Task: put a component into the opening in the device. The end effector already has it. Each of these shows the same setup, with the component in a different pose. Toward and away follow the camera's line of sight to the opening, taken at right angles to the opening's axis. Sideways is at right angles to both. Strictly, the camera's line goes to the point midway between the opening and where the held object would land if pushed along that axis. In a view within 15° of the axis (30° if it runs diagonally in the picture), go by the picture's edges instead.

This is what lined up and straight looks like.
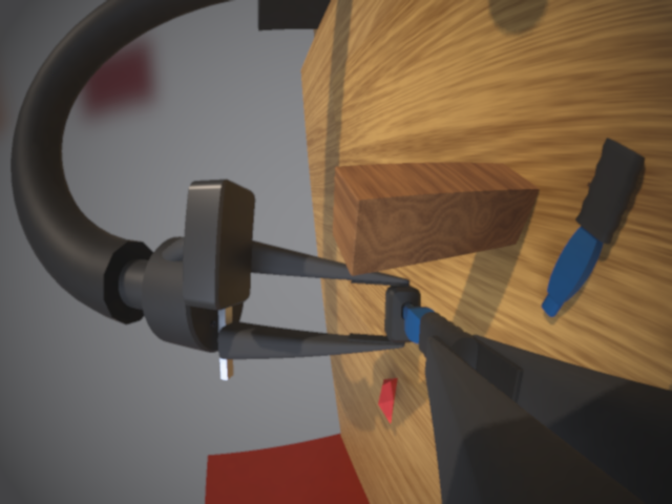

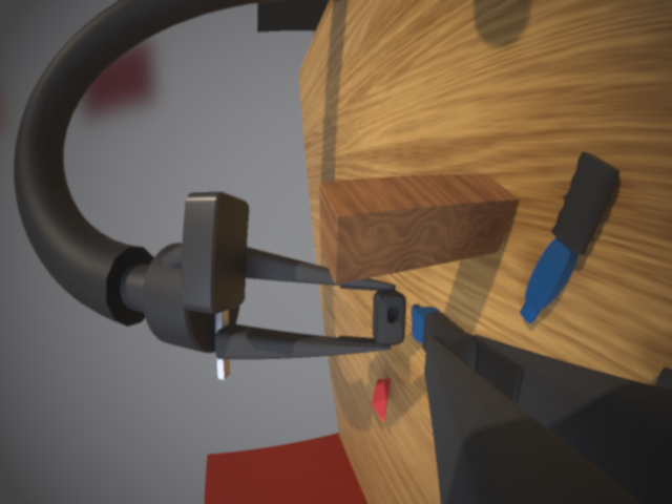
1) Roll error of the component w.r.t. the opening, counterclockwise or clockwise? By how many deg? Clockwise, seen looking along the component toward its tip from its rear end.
0.0°
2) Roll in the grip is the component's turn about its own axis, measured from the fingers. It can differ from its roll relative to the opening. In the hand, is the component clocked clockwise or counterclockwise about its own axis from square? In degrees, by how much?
0.0°
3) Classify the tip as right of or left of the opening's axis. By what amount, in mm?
Right, 11.4 mm
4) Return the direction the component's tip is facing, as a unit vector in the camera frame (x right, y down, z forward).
[0.07, 0.00, 1.00]

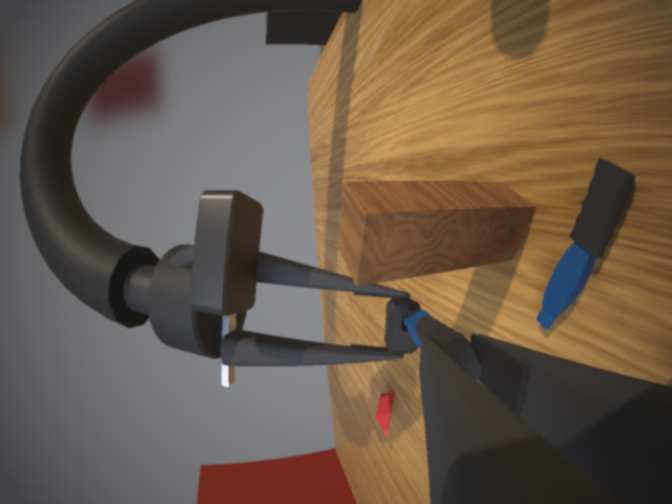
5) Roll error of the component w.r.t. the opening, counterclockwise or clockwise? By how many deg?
Counterclockwise, 31.5°
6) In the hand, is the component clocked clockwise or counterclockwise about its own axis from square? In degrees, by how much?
Counterclockwise, 29.9°
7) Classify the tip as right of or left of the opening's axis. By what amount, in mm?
Left, 0.2 mm
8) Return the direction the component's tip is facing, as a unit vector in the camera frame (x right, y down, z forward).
[0.02, 0.05, 1.00]

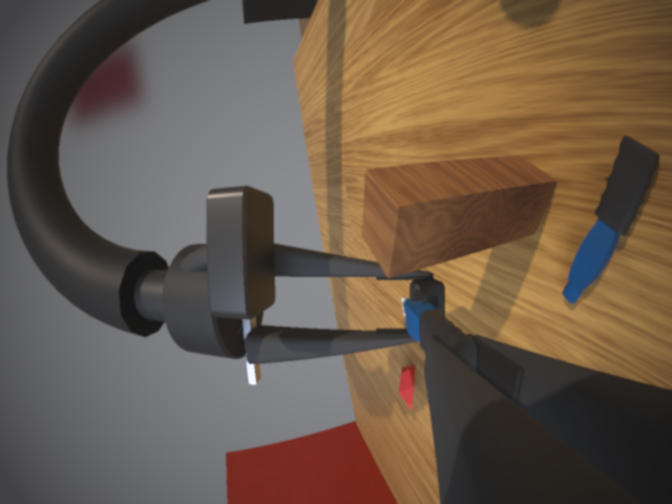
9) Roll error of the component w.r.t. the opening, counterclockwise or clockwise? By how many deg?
Counterclockwise, 2.0°
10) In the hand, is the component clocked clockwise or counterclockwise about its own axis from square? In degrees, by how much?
Counterclockwise, 5.7°
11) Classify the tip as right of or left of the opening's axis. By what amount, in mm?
Left, 16.3 mm
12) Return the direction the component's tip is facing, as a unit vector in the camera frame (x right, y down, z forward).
[0.01, -0.05, 1.00]

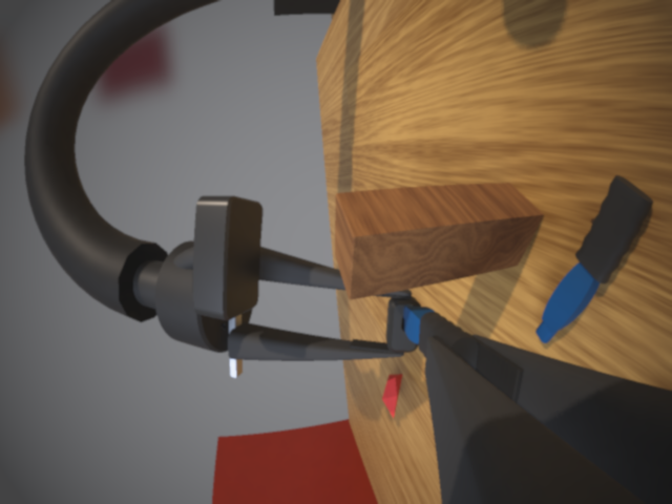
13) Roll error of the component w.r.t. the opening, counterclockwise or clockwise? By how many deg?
Counterclockwise, 1.4°
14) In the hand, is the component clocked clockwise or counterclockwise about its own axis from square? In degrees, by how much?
0.0°
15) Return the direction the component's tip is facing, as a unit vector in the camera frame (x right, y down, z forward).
[0.01, 0.00, 1.00]

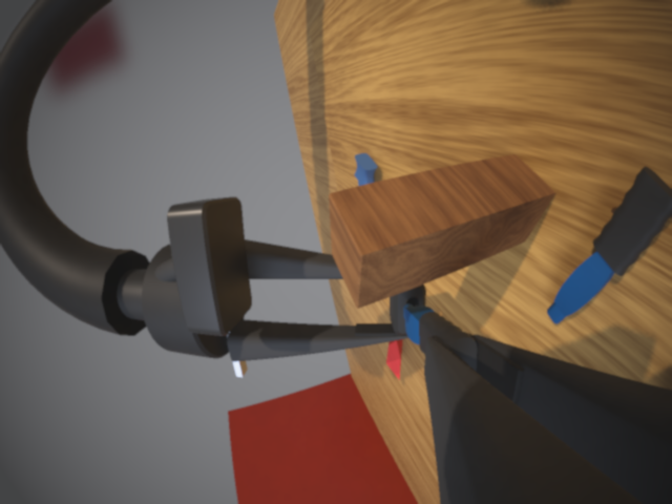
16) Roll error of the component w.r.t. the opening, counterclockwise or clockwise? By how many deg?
Counterclockwise, 0.2°
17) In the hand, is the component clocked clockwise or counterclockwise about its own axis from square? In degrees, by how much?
Counterclockwise, 5.3°
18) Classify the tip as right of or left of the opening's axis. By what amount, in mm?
Left, 3.8 mm
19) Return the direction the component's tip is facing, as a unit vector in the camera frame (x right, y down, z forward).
[0.01, 0.00, 1.00]
